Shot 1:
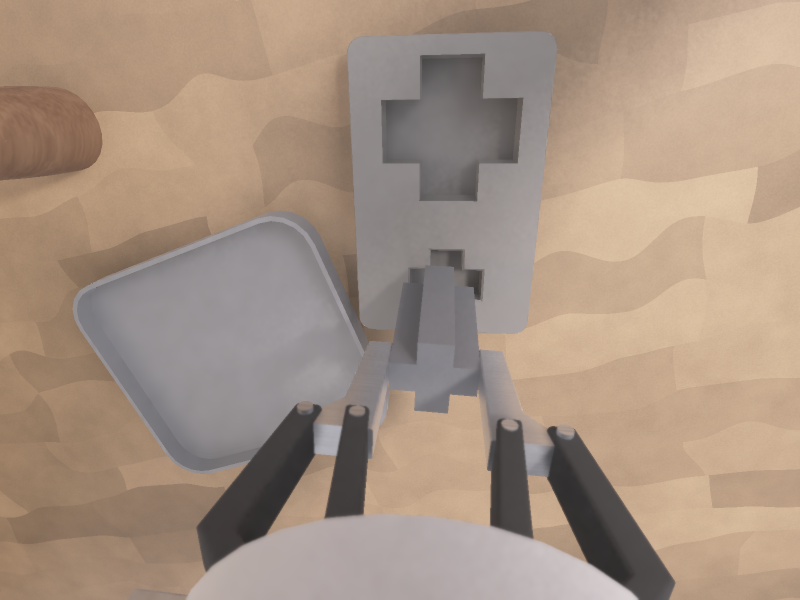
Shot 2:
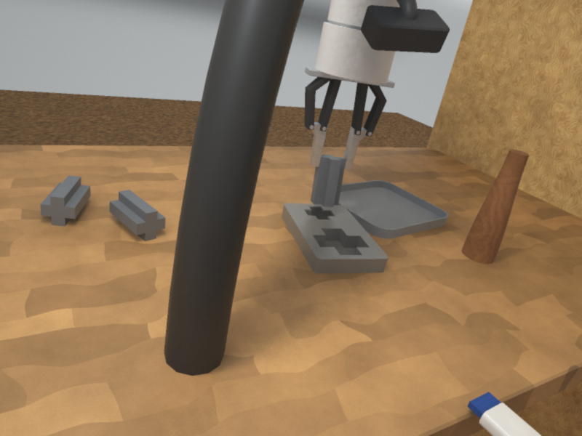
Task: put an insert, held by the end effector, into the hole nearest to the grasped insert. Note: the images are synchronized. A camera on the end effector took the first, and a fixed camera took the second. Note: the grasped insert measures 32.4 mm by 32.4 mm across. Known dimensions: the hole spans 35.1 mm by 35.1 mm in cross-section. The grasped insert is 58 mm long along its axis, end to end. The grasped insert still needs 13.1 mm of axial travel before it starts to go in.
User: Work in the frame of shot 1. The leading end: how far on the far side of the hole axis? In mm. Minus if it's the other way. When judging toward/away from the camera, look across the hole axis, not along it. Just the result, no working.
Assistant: +0.8

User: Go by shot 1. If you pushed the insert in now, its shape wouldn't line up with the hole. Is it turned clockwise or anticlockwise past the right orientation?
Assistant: It's turned clockwise past it.

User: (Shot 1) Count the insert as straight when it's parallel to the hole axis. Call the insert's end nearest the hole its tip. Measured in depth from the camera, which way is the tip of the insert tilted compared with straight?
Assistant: Toward the camera

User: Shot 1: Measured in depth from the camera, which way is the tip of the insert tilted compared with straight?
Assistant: Toward the camera

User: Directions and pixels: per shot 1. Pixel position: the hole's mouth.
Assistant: (445, 285)

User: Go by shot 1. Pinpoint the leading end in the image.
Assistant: (437, 296)

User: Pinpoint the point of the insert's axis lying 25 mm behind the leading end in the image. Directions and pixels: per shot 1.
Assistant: (435, 327)

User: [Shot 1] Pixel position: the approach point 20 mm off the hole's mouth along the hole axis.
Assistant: (445, 301)

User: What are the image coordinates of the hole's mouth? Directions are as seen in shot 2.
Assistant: (319, 212)

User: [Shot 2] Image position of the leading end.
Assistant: (324, 203)

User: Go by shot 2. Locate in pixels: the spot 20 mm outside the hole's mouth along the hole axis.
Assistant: (322, 198)

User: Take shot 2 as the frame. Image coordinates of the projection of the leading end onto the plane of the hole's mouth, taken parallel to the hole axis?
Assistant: (322, 212)

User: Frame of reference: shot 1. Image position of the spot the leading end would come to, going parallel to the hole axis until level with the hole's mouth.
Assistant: (437, 286)

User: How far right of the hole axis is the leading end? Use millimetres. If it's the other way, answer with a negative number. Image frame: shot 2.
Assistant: +3.0
